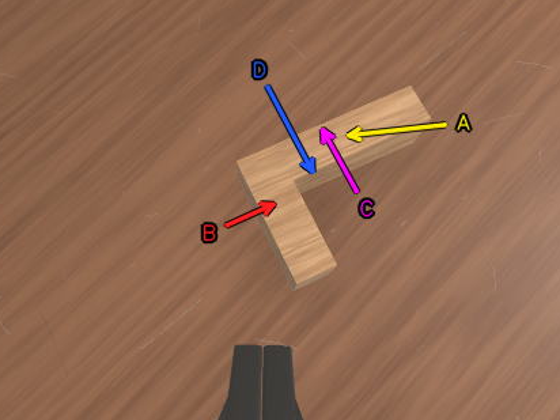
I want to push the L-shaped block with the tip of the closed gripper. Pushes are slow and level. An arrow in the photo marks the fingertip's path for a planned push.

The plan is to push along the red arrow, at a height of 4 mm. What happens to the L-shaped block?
It slides along with almost no turn.
